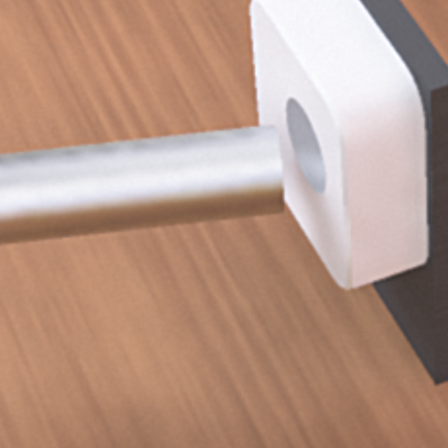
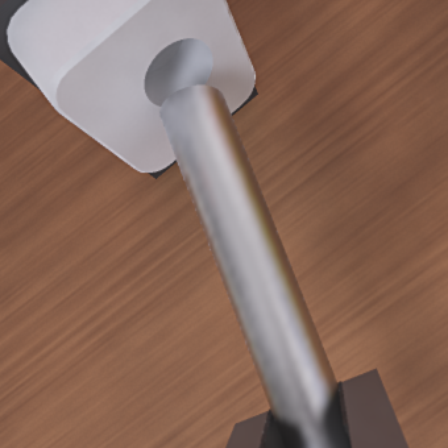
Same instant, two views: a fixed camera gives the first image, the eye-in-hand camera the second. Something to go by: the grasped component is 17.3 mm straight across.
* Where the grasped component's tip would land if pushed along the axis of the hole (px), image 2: (182, 94)
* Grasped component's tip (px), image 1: (279, 168)
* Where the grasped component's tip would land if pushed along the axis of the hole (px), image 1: (302, 161)
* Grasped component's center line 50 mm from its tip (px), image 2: (261, 285)
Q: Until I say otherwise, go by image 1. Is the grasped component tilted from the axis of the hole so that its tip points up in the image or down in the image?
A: Down
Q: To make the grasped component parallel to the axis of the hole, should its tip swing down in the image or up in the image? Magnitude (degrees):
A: Up, 12 degrees
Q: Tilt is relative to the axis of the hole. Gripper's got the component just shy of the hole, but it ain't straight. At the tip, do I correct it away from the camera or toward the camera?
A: Away
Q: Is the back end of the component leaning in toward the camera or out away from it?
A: away
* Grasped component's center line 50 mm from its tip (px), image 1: (19, 197)
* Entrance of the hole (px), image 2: (179, 75)
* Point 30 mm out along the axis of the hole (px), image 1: (159, 194)
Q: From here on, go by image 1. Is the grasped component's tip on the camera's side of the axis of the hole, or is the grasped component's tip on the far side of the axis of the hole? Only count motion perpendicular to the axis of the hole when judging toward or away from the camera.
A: Far side
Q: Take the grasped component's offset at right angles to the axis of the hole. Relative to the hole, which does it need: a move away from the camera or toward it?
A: toward
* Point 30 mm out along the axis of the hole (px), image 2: (252, 166)
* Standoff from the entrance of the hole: 4.9 mm
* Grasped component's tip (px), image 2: (193, 108)
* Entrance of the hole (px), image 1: (305, 145)
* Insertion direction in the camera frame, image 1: [0.91, -0.30, 0.30]
